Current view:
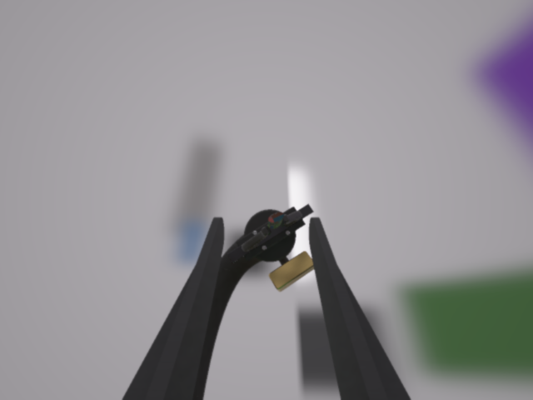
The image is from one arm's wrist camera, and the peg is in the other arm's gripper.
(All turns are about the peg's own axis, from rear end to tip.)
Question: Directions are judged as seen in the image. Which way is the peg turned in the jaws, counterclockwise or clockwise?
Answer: Clockwise

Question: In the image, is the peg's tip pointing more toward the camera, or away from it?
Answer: Toward

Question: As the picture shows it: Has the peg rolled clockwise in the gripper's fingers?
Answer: Yes

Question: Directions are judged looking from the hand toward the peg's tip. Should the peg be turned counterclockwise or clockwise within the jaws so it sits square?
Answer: Clockwise
